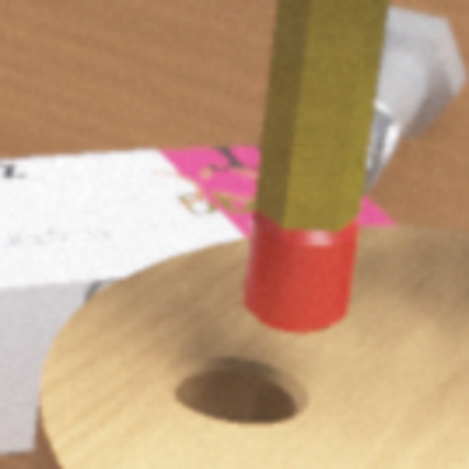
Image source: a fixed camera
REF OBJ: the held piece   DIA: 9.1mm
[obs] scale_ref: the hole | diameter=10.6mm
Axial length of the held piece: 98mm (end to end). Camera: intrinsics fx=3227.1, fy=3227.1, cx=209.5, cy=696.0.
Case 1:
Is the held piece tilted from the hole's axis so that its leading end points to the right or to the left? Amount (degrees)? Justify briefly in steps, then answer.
Leading end at [293, 314]
20 mm back along its center line: [321, 96]
If it were straight, that would be at [330, 95]
The difference has a component of 8.3 px to the left
At about 12.17 px/mm, that's 8.3 / 12.17 = 0.7 mm
Its tail end leans asin(0.7 / 20) = 2° that way, so its leading end points to the right
=> Right, 2 deg
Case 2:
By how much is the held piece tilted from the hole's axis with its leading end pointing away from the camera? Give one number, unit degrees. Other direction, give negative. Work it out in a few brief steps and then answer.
If it were straight, the held piece would be seen about 65° from end-on
It's seen about 64° from end-on
Its tail end leans 65 - 64 = 1° nearer to the camera, so its leading end points further from the camera
=> 1
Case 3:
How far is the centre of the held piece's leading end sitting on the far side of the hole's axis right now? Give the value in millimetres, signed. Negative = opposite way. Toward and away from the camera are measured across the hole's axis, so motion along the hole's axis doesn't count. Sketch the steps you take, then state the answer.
Leading end at [293, 314], hole at [237, 390]
Gap along the axis ≈ 6.8 mm
Pushed straight in, it lands at [281, 385]
Its miss has a component of 12.4 px further from the camera
Scale that way ≈ 5.23 px/mm
Offset = 12.4 / 5.23 = 2.4 mm
=> 2.4
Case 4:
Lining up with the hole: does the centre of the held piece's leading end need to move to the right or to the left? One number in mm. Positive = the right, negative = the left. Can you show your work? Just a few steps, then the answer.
Leading end at [293, 314], hole at [237, 390]
Gap along the axis ≈ 6.8 mm
Pushed straight in, it lands at [281, 385]
Its miss has a component of 42.9 px to the right
Scale that way ≈ 11.58 px/mm
Offset = 42.9 / 11.58 = 3.7 mm
=> -3.7
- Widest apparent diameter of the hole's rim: 123 px
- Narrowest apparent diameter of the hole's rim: 56 px
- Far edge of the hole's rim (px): [242, 363]
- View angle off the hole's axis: 63 deg
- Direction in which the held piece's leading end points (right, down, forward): [-0.10, 0.83, 0.55]
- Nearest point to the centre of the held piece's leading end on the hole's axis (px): [248, 319]
